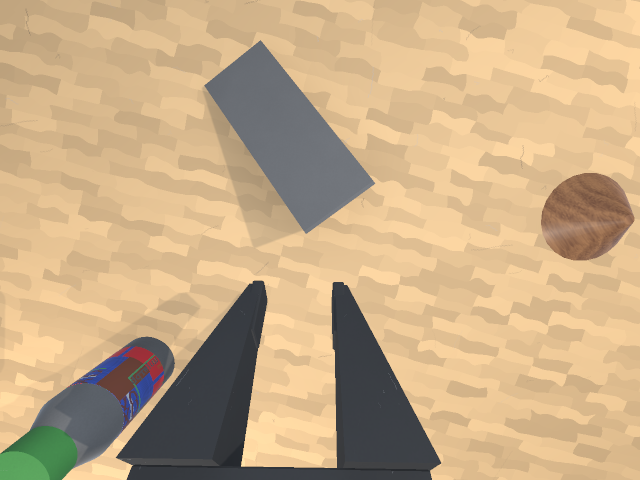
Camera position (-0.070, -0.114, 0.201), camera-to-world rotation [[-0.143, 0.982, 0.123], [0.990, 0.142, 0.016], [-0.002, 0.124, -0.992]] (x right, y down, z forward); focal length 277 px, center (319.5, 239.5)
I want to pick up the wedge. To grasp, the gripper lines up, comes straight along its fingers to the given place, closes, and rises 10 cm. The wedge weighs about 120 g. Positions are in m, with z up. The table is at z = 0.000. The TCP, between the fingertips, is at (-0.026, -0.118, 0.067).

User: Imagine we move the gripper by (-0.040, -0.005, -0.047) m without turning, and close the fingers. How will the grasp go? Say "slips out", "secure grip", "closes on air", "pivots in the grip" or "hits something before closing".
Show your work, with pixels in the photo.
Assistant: Open fingertips: (280, 208) and (331, 209)
Their height above the table: 0.020 m
Way in: a finger hits the wedge at (332, 213).
Answer: hits something before closing
